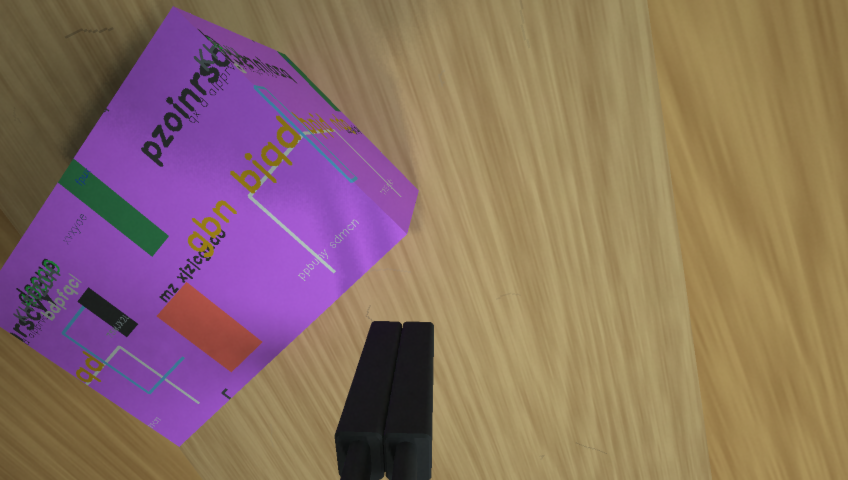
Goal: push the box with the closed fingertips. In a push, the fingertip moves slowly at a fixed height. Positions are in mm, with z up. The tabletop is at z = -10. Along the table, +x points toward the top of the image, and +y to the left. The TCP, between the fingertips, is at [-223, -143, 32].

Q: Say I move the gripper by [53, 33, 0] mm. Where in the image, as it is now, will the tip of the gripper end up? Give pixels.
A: [268, 156]

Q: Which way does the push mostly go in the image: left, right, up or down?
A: up

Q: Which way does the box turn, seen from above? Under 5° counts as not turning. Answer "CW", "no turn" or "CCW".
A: CCW
